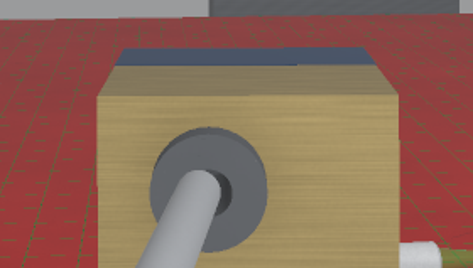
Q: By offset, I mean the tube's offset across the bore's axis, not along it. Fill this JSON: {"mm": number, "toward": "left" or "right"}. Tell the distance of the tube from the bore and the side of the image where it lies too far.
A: {"mm": 2, "toward": "left"}

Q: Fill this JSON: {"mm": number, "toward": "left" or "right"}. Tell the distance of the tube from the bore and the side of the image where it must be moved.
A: {"mm": 2, "toward": "right"}

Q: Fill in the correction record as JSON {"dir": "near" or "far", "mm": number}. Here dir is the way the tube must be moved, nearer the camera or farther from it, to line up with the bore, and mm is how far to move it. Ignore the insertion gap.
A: {"dir": "far", "mm": 2}

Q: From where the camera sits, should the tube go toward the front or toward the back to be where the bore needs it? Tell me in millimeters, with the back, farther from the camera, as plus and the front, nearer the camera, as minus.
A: +2 mm

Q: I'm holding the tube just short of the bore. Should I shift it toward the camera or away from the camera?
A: I should shift it away from the camera.

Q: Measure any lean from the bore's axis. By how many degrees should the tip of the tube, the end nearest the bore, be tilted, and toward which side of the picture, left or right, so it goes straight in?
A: 6° to the left
